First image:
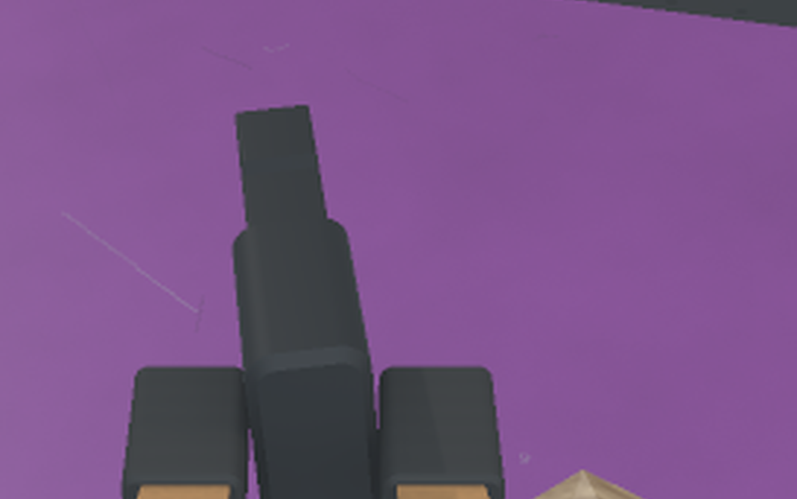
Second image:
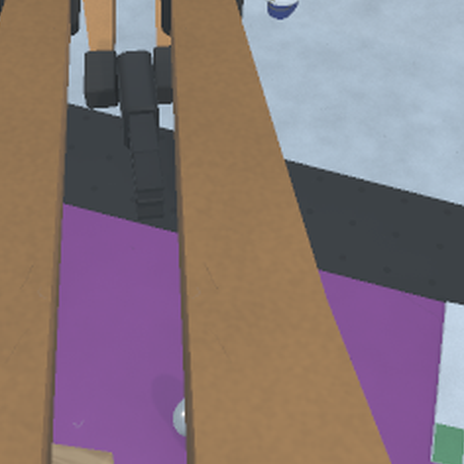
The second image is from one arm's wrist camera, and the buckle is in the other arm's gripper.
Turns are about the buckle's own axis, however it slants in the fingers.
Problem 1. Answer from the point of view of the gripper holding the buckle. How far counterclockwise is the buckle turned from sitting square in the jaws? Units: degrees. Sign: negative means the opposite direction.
5
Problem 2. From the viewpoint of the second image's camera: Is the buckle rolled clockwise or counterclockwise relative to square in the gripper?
Clockwise
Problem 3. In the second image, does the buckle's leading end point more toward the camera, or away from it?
Toward
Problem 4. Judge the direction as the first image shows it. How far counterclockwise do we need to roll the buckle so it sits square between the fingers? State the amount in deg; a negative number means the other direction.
-5
